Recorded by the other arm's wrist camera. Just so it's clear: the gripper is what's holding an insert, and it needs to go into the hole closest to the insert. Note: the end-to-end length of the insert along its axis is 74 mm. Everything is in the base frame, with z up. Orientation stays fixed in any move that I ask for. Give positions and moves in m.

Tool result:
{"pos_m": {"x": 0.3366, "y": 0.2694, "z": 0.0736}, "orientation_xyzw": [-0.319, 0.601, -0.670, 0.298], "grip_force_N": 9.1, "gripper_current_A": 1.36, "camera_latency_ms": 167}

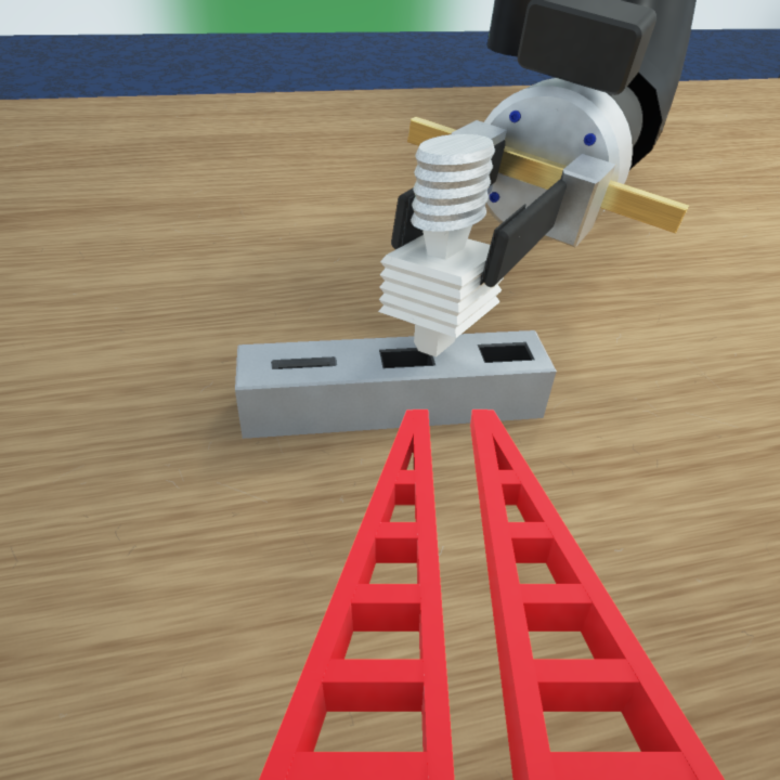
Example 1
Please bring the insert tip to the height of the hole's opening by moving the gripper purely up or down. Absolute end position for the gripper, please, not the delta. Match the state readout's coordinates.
{"x": 0.3366, "y": 0.2694, "z": 0.0692}
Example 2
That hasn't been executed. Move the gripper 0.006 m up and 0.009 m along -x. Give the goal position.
{"x": 0.3276, "y": 0.2694, "z": 0.0796}
